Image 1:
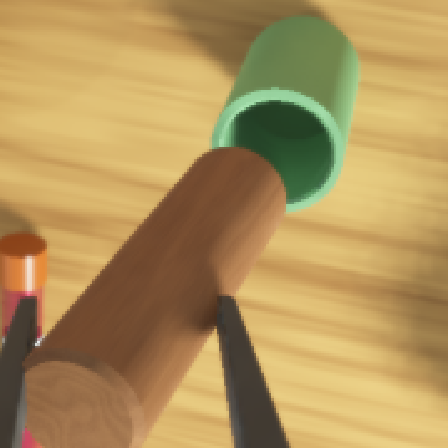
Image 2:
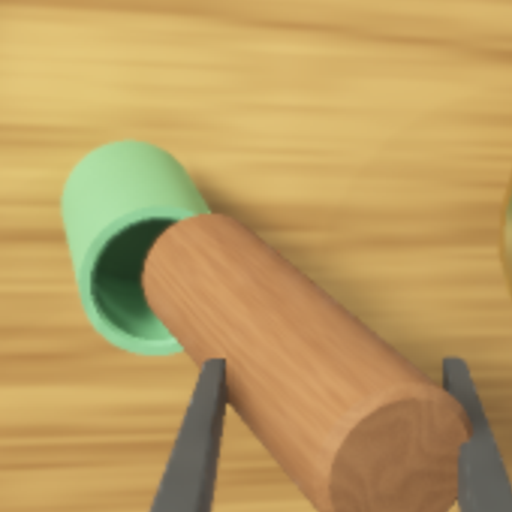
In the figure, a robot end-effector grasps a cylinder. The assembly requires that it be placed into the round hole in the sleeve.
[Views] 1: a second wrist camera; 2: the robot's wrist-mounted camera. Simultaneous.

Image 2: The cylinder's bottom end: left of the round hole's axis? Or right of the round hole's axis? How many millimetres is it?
right, 5.9 mm
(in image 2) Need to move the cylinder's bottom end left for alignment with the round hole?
yes
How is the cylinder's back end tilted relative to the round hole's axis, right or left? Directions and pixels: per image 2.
right
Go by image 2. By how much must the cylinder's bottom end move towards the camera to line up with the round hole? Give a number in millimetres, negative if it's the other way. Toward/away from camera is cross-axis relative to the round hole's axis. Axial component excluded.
-2.0
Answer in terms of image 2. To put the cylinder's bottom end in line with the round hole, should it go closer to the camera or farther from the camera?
farther
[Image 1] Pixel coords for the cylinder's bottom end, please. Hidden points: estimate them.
[237, 192]
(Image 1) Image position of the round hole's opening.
[276, 152]
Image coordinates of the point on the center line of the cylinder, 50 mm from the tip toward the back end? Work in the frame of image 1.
[113, 362]
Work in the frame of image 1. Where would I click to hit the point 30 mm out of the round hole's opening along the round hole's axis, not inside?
[248, 239]
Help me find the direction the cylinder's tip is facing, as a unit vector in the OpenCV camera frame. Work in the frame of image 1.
[0.37, -0.48, 0.80]
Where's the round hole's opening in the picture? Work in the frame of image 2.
[159, 282]
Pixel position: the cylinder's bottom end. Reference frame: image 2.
[203, 272]
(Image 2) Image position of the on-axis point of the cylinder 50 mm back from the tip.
[353, 422]
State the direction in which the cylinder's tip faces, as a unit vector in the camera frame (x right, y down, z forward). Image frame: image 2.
[-0.41, -0.34, 0.85]
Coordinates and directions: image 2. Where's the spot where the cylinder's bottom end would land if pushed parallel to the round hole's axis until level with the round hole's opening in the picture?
[193, 253]
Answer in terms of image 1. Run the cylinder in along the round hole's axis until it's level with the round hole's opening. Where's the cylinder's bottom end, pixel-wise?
[245, 171]
